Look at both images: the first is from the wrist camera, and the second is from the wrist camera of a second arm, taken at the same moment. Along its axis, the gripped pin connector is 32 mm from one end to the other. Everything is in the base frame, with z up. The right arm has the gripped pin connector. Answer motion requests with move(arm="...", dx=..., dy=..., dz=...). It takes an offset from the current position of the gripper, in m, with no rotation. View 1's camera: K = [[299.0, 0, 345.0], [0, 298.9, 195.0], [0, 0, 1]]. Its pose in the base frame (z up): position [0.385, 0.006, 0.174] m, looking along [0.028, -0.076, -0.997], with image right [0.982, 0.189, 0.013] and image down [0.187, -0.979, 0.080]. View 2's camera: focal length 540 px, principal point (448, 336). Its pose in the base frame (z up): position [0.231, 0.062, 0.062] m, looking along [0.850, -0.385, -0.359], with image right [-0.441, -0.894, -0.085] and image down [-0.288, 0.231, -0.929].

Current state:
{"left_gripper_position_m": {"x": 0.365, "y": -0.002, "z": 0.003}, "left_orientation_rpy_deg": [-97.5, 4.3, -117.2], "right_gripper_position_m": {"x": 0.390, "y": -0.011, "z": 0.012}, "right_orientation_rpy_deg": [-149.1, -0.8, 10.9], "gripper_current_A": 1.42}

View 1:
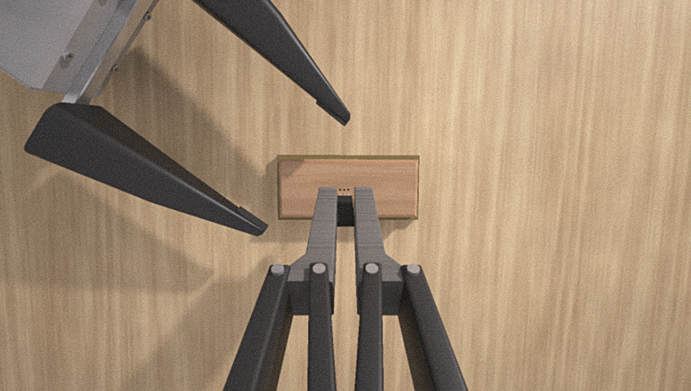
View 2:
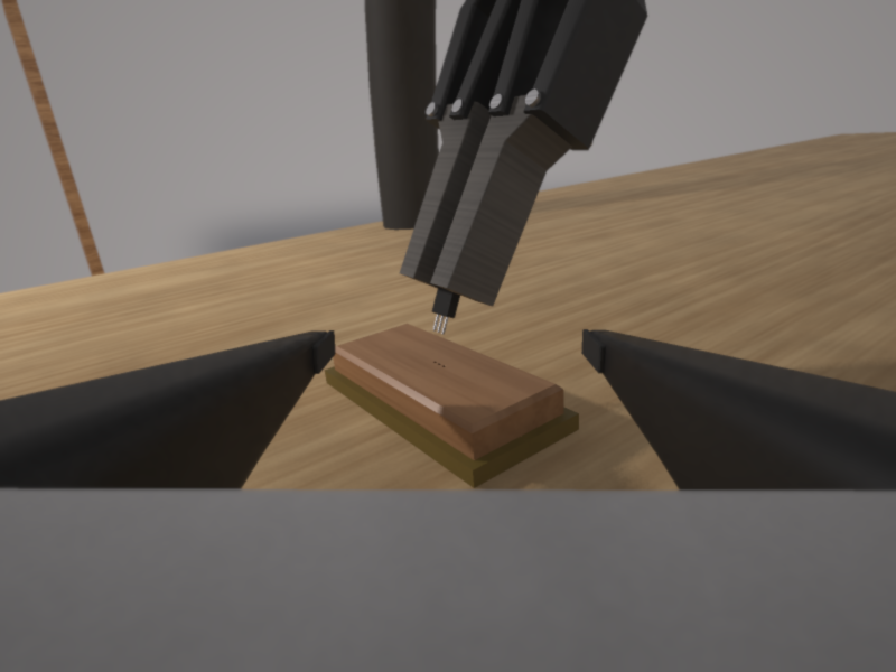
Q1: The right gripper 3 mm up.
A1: move(arm="right", dx=0.000, dy=0.000, dz=0.003)

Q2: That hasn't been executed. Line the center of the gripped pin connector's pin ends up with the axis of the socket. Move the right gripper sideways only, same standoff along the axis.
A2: move(arm="right", dx=0.000, dy=0.001, dz=0.000)

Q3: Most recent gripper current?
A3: 1.42 A
